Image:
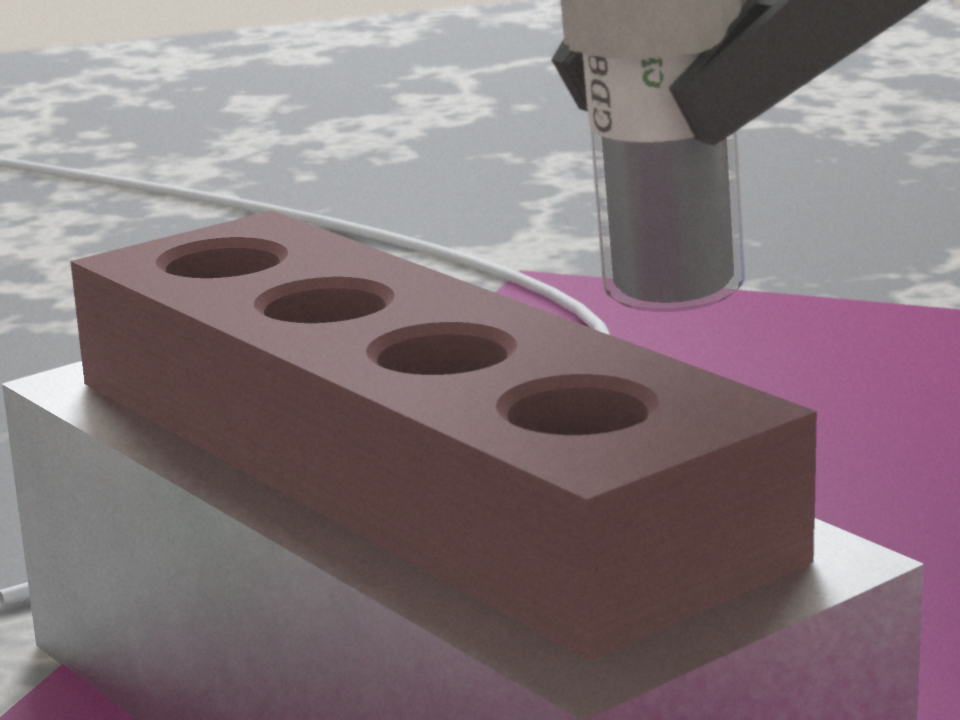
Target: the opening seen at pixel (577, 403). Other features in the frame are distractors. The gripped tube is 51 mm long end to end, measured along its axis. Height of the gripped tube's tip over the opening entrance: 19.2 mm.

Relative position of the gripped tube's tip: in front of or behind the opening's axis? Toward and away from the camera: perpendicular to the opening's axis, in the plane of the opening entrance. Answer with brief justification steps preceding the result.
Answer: Tip at x=674, y=287, opening at x=577, y=403
Gap along the axis ≈ 19.2 mm
Pushed straight in, it lands at x=675, y=413
Its miss has a component of 11.0 px toward the viewer
Scale that way ≈ 2.6 px/mm
Offset = 11.0 / 2.6 = 4.2 mm
Answer: in front
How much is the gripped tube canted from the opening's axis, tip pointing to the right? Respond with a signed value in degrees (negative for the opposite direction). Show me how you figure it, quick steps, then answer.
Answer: Tip at x=674, y=287
30 mm back along its center line: x=660, y=81
If it were straight, that would be at x=672, y=78
The difference has a component of 12.7 px to the left
At about 7.4 px/mm, that's 12.7 / 7.4 = 1.7 mm
Its upper end leans asin(1.7 / 30) = 3° that way, so its tip points to the right
Answer: 3
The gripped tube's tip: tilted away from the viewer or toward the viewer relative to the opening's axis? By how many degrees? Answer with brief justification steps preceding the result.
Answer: Tip at x=674, y=287
30 mm back along its center line: x=660, y=81
If it were straight, that would be at x=672, y=78
The difference has a component of 2.5 px toward the viewer
At about 1.73 px/mm, that's 2.5 / 1.73 = 1.4 mm
Its upper end leans asin(1.4 / 30) = 3° that way, so its tip points away from the viewer
Answer: 3° away
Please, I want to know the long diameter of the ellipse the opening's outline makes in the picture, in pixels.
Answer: 141
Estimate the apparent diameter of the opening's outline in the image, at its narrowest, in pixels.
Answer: 53
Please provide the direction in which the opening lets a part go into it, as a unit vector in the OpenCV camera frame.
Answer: [0.04, 0.93, 0.36]
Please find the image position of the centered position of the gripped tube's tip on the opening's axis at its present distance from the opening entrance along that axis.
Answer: x=574, y=279
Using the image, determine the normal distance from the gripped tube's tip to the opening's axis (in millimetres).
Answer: 14.8
